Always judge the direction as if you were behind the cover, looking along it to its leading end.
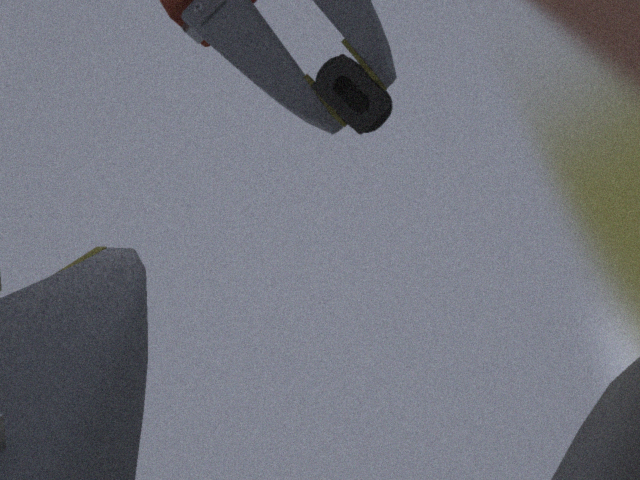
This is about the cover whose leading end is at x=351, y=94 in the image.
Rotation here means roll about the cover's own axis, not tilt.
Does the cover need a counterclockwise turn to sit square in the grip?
yes
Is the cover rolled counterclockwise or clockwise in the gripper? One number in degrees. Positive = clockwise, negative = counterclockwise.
4.5
